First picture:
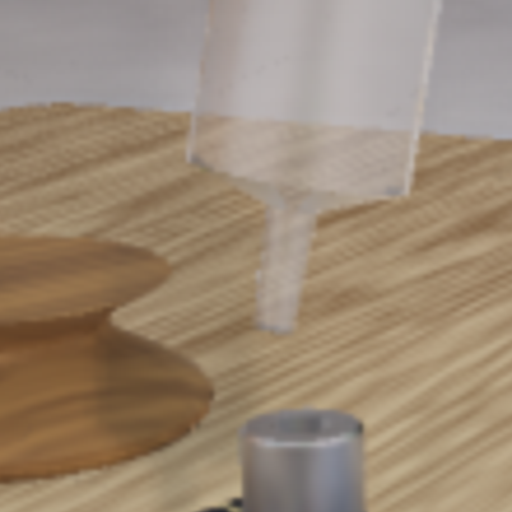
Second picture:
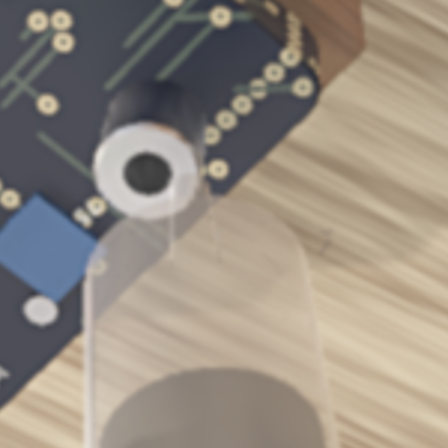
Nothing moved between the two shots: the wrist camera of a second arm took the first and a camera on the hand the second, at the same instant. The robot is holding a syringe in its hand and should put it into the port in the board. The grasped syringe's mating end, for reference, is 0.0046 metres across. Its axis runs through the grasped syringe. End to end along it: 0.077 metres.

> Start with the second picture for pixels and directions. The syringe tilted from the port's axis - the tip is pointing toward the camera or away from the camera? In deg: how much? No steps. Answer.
toward, 9°
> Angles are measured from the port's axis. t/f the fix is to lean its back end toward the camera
true
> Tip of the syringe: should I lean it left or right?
Right.
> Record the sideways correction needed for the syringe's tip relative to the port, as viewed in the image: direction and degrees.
Right, 8°
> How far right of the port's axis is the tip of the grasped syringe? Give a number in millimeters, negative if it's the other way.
4.4
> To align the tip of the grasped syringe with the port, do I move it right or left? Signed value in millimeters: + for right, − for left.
-4.4
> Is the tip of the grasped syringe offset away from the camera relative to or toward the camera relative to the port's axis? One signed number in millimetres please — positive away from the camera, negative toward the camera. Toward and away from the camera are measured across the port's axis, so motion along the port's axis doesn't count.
-3.2
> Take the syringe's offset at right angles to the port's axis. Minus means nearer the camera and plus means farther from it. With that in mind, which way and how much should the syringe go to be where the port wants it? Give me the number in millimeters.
+3.2 mm
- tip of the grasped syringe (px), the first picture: [273, 328]
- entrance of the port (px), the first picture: [302, 424]
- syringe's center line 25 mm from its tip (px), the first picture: [317, 54]
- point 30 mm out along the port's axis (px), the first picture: [292, 92]
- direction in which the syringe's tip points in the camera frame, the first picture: [-0.16, 0.98, 0.07]
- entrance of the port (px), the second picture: [147, 174]
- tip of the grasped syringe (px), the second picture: [189, 187]
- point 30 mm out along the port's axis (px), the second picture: [117, 333]
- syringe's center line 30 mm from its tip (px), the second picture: [208, 411]
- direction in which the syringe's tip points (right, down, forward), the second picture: [-0.11, -0.61, 0.79]
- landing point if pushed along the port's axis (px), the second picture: [194, 153]
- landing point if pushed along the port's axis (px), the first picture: [275, 410]
